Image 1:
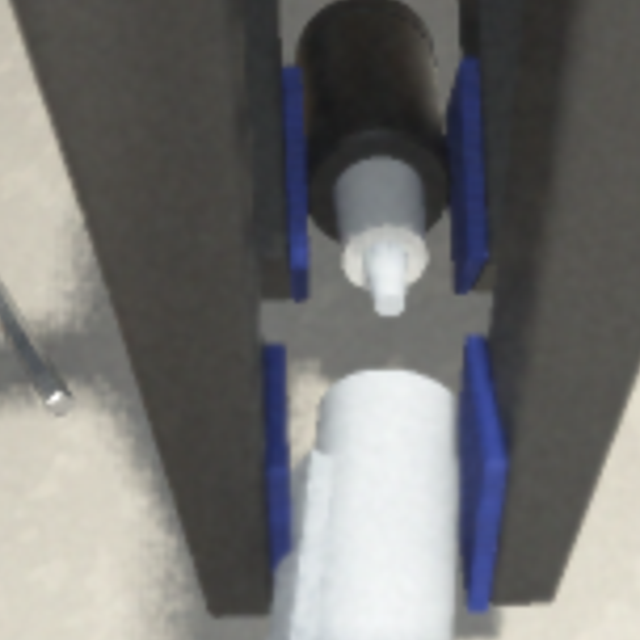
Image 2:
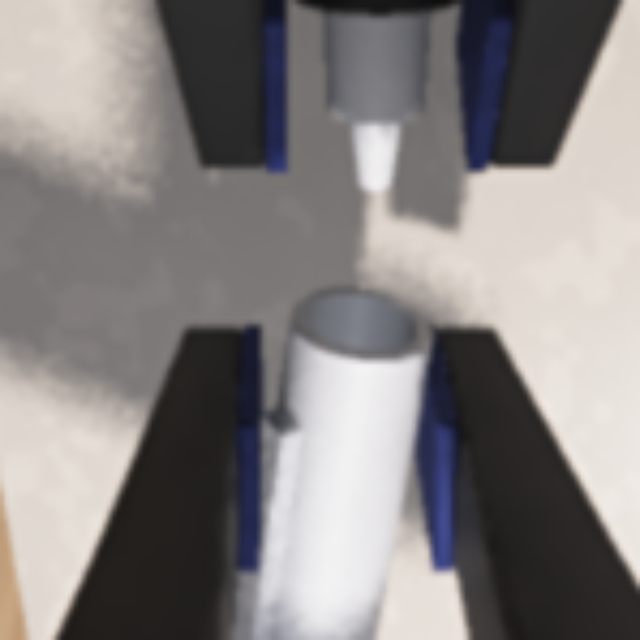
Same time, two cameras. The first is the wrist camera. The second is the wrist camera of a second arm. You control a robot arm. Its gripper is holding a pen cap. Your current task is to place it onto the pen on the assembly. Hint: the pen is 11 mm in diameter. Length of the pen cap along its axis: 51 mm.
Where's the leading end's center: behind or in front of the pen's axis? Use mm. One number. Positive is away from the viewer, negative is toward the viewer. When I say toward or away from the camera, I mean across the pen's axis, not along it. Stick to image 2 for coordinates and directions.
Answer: 0.9
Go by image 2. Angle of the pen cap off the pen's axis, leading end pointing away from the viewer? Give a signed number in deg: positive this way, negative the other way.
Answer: -5
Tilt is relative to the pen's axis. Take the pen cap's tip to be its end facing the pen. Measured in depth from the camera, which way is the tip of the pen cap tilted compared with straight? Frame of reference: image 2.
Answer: Toward the camera
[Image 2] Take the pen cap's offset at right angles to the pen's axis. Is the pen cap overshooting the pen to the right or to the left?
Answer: left
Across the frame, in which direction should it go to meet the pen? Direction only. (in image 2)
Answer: right
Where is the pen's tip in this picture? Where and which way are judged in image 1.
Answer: (389, 305)
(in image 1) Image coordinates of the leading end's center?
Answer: (390, 414)
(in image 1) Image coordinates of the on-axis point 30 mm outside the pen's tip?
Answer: (410, 507)
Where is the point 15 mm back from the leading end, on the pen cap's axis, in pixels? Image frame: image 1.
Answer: (380, 529)
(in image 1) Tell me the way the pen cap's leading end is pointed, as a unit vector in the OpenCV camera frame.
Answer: [0.10, -0.84, 0.53]
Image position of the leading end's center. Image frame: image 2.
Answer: (362, 322)
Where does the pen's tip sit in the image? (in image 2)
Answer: (374, 184)
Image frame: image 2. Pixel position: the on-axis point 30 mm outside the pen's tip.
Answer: (371, 442)
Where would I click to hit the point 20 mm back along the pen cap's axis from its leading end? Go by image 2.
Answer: (336, 476)
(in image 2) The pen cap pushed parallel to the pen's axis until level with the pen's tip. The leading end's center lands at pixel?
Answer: (363, 181)
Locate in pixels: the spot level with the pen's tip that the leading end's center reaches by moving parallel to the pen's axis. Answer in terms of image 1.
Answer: (380, 312)
